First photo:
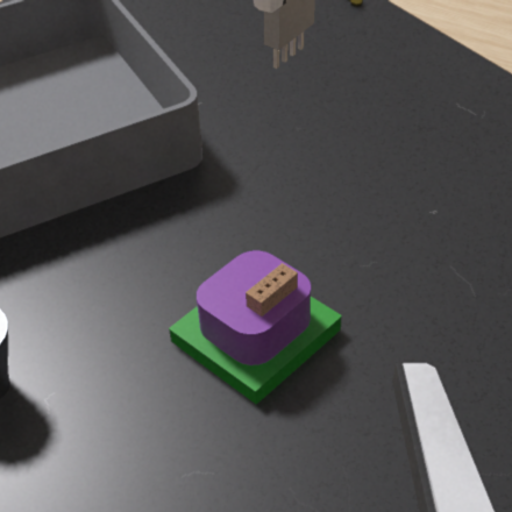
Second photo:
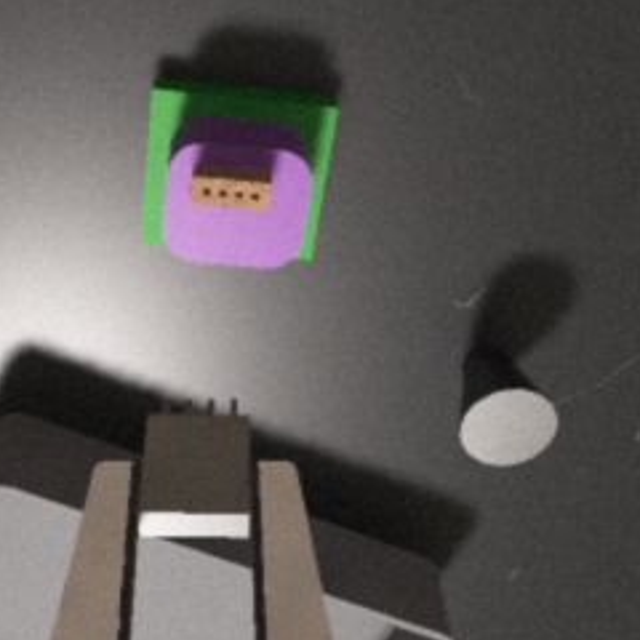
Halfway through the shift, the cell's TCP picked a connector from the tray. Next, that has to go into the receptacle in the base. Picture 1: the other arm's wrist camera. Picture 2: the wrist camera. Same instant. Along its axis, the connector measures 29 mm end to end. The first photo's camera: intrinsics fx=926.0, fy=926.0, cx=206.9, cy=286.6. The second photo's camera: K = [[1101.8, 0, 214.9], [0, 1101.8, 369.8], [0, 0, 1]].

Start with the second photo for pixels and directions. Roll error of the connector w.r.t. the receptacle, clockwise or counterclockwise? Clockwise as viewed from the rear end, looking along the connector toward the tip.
Counterclockwise
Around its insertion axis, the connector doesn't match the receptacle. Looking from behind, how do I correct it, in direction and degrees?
Clockwise by 6°
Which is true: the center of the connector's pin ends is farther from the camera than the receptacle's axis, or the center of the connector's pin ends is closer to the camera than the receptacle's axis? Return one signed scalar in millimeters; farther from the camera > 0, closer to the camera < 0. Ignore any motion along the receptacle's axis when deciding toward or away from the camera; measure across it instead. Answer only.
-3.0
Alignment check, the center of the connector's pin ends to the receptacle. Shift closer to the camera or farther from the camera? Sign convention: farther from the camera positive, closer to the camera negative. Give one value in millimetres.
3.0
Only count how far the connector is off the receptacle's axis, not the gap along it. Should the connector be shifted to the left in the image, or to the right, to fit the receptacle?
It should be shifted to the right.
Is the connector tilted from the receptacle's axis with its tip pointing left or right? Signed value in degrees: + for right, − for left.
1
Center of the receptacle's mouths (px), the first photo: [271, 282]
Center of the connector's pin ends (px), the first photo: [288, 57]
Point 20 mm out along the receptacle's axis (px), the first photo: [270, 235]
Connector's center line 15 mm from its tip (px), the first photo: [290, 3]
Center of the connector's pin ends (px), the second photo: [199, 401]
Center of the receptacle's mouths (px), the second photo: [231, 194]
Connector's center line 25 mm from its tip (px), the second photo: [194, 506]
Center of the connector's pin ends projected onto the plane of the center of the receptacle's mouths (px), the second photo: [203, 181]
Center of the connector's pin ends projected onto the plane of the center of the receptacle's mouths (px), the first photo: [290, 275]
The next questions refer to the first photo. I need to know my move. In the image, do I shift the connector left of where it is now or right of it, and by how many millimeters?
Left of it, 5.9 mm
